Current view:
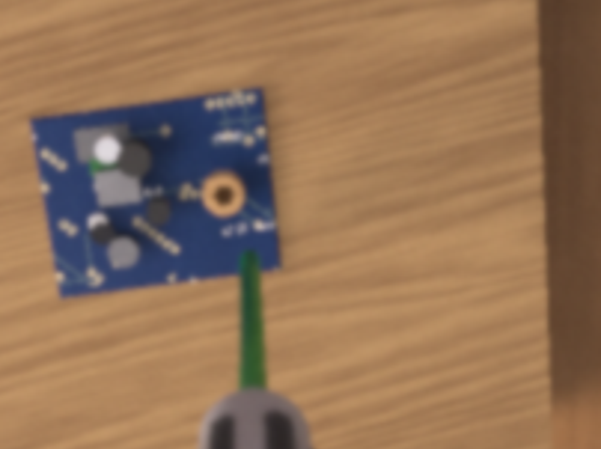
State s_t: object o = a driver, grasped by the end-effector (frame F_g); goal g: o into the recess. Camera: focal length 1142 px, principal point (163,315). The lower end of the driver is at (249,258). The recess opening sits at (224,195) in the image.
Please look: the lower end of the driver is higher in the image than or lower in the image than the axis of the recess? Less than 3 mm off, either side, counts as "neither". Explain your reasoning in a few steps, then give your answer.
Tip at (249,258), recess at (224,195)
Gap along the axis ≈ 7.3 mm
Pushed straight in, it lands at (247,248)
Its miss has a component of 52.6 px down in the image
Scale that way ≈ 5.32 px/mm
Offset = 52.6 / 5.32 = 9.9 mm
Answer: Lower
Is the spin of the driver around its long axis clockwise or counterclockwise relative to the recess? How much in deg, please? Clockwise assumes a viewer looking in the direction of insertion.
Hard to tell from this view: probably between 19° clockwise and 16° counterclockwise. A closer look or another angle would help.
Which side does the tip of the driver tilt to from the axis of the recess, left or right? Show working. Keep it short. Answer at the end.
Tip at (249,258)
50 mm back along its center line: (252,354)
If it were straight, that would be at (276,351)
The difference has a component of 23.8 px left
At about 7.29 px/mm, that's 23.8 / 7.29 = 3.3 mm
Its rear end leans asin(3.3 / 50) = 4° that way, so its tip points right
Answer: Right
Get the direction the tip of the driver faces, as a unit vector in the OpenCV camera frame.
[0.06, -0.31, 0.95]
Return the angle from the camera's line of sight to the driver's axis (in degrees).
15°
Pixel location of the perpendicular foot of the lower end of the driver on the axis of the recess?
(226,204)
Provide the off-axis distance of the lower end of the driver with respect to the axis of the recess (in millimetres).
10.8 mm
